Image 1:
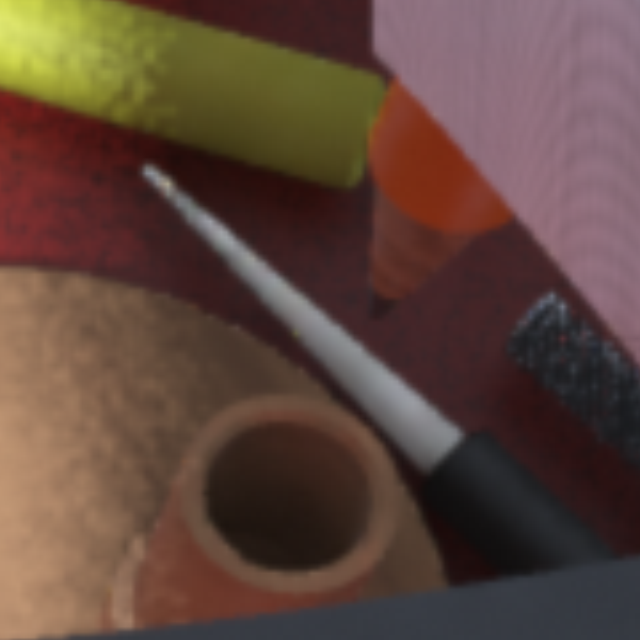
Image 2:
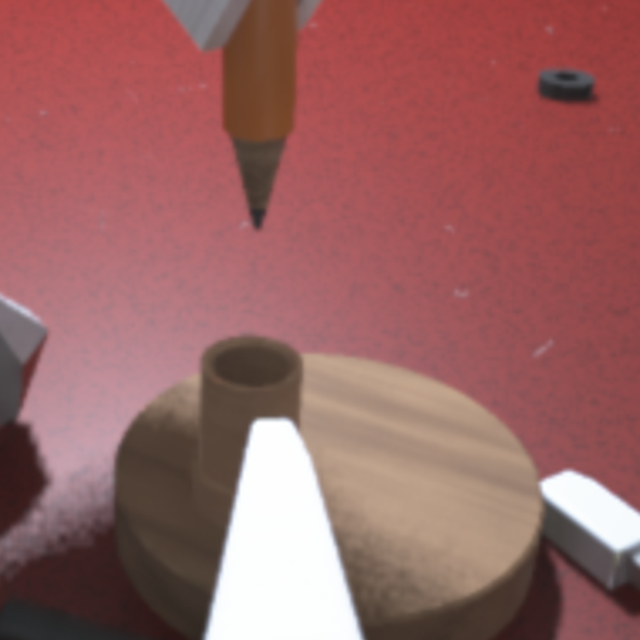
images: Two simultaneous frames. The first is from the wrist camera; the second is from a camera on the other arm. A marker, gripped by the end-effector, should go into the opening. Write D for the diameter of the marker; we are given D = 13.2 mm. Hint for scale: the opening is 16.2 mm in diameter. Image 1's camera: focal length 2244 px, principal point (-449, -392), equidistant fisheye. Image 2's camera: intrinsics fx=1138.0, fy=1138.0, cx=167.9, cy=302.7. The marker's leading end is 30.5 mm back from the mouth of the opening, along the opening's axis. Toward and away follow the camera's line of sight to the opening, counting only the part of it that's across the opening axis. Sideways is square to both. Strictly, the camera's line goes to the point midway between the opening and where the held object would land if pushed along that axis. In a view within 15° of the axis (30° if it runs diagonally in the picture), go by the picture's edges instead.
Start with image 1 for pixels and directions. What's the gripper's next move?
It's lined up and straight, so push it straight in.
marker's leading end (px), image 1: (374, 314)
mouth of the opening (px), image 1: (290, 491)
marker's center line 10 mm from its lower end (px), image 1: (409, 245)
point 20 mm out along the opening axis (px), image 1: (343, 381)
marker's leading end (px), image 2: (257, 229)
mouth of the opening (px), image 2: (251, 362)
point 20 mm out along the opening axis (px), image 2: (255, 277)
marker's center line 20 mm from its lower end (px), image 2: (258, 132)
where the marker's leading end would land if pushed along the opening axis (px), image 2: (251, 362)
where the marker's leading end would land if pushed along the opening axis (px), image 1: (291, 490)
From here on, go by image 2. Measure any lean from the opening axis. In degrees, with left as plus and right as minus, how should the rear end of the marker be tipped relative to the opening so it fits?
-2°
